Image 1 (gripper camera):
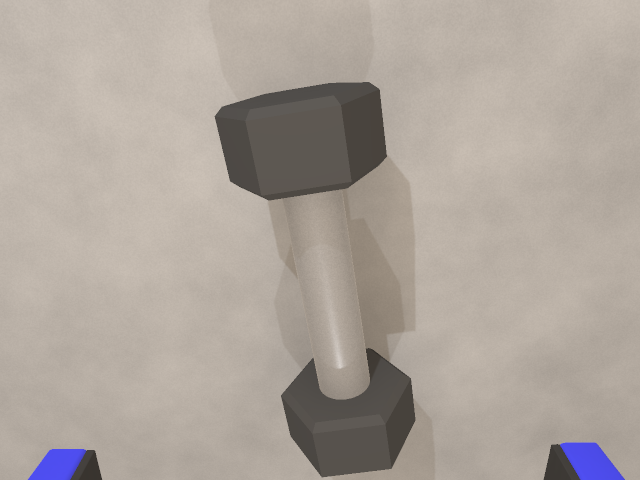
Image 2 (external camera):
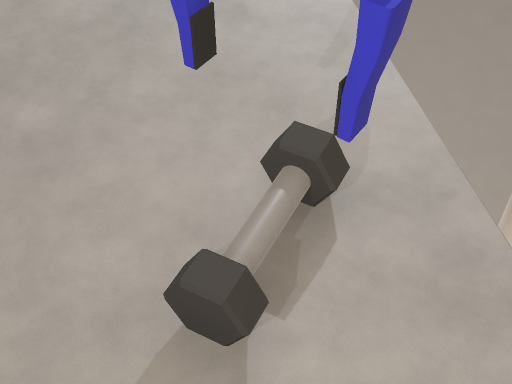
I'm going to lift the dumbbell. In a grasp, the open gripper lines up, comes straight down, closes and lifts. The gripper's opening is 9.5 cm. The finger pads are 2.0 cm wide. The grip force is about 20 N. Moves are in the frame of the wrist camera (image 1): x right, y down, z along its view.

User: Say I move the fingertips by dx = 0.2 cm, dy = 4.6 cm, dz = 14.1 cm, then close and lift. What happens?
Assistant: It slips out as the fingers close.
